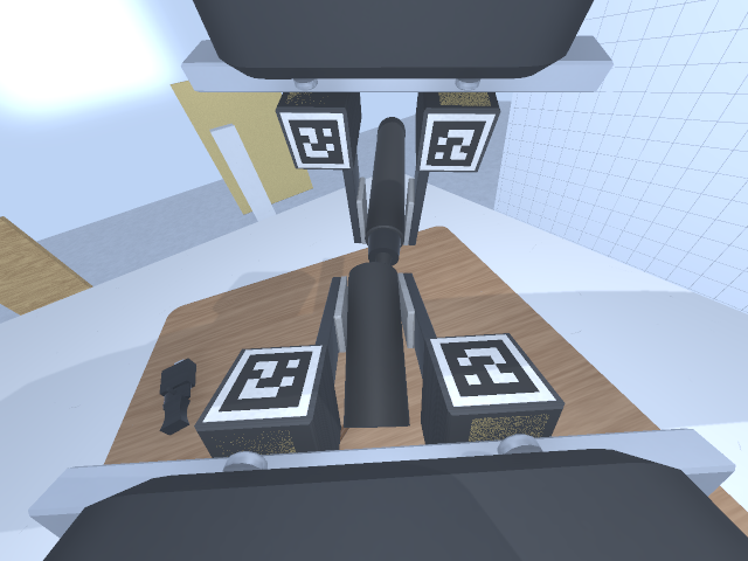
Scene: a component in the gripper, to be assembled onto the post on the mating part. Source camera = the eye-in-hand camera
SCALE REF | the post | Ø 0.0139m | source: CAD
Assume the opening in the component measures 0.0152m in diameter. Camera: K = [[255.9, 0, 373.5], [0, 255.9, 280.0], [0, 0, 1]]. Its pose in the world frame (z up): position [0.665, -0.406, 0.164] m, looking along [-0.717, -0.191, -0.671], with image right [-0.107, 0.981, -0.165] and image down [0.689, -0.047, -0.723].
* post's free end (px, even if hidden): (382, 270)
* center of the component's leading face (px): (373, 275)
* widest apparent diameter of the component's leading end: 49 px
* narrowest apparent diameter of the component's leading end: 26 px
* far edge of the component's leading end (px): (372, 287)
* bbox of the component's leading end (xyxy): [348, 261, 397, 287]
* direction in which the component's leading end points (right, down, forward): [-0.02, -0.86, 0.51]
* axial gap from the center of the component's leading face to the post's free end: 0.39 cm
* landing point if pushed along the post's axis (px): (373, 267)

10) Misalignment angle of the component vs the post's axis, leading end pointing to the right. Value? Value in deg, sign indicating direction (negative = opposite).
-5

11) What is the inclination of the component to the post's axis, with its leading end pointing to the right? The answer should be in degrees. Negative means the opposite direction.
-5

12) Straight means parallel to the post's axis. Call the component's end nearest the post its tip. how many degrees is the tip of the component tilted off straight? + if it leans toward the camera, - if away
+3°

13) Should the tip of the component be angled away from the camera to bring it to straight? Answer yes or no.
yes

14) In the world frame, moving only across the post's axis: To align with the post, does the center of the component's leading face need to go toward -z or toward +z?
-z

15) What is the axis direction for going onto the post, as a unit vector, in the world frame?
[-0.98, 0.00, 0.21]

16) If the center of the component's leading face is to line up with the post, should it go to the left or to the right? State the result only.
right

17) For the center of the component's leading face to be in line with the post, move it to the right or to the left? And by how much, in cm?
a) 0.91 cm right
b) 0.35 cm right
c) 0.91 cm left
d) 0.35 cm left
b

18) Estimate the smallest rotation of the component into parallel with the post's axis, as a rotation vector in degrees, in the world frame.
[-1, -4, -4]

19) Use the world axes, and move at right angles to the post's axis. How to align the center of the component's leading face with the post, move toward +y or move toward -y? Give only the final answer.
+y

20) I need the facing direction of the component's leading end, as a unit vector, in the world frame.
[-0.96, -0.08, 0.28]

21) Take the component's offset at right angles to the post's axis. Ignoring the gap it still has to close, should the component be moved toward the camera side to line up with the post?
No

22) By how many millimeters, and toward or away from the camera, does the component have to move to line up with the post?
1.7 mm away from the camera.
